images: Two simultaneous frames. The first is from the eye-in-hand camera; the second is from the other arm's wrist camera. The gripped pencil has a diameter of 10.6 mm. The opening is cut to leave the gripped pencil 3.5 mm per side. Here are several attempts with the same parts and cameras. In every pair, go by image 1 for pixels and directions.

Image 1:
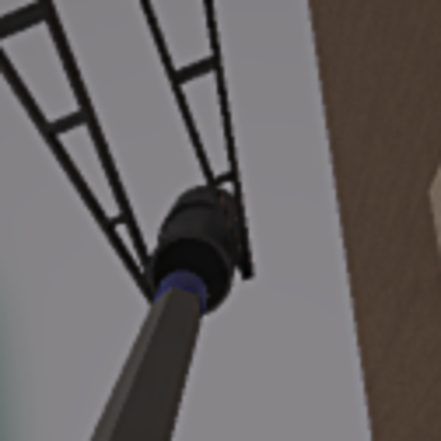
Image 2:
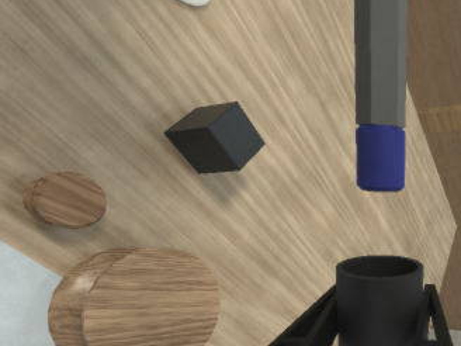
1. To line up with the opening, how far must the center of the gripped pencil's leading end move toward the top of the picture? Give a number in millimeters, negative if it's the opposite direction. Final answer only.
0
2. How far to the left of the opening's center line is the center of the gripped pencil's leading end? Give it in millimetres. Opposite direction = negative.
0
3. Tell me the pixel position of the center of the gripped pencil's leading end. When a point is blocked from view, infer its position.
(183, 294)
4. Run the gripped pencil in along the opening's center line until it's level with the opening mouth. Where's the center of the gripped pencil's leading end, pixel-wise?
(189, 275)
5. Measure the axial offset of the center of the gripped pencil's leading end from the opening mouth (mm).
18 mm

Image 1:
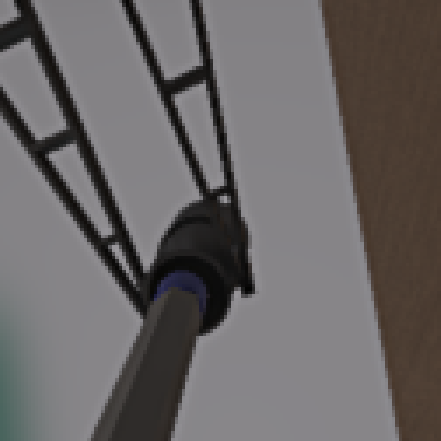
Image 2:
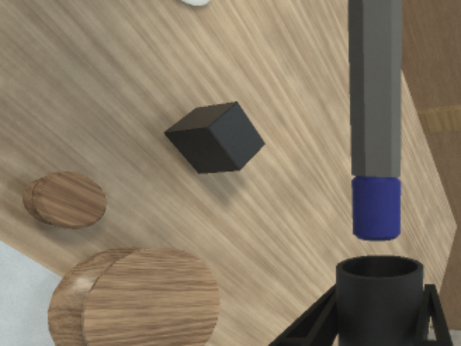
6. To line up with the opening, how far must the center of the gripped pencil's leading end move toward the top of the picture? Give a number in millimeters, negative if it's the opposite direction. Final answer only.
-2
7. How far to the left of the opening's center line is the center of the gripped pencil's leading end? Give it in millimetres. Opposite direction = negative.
0
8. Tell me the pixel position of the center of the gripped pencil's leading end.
(183, 294)
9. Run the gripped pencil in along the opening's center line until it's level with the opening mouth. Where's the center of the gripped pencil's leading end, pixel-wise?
(186, 286)
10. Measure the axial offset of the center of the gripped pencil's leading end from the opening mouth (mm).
7 mm
